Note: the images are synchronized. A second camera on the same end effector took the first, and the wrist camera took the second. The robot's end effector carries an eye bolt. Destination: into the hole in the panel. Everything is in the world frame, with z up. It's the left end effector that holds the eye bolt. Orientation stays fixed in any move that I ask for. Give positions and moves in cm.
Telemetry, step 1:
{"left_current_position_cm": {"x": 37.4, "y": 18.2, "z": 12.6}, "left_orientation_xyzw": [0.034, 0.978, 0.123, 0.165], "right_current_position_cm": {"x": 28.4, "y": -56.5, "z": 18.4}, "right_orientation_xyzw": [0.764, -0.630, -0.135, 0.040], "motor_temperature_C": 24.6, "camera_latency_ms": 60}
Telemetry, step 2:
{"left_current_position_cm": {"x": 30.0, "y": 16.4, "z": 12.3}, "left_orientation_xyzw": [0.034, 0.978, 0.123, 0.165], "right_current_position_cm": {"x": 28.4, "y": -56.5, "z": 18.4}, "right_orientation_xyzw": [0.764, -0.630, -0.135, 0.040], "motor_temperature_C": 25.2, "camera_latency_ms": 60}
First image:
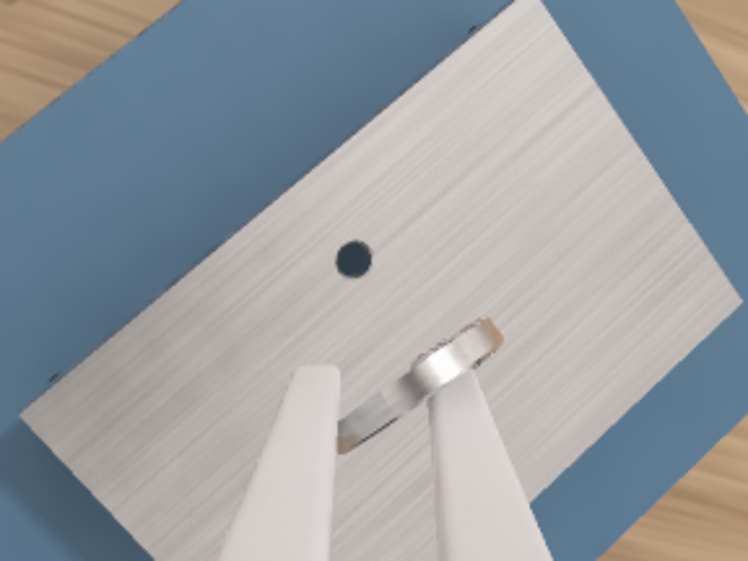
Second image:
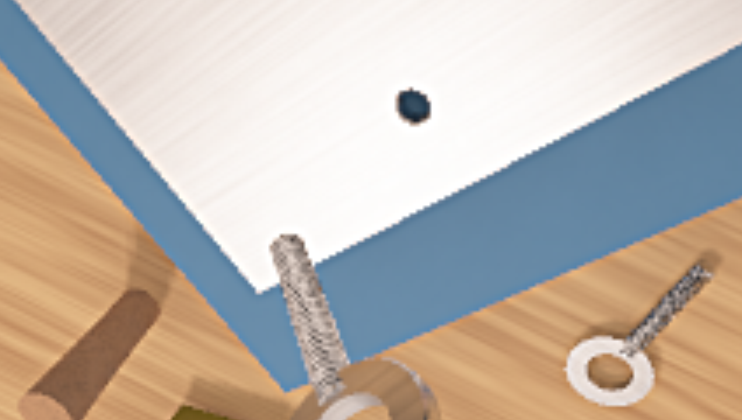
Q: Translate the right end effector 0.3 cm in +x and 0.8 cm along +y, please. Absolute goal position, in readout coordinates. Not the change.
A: {"x": 28.7, "y": -55.7, "z": 18.4}
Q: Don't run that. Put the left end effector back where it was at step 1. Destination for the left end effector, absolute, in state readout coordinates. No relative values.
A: {"x": 37.4, "y": 18.2, "z": 12.6}
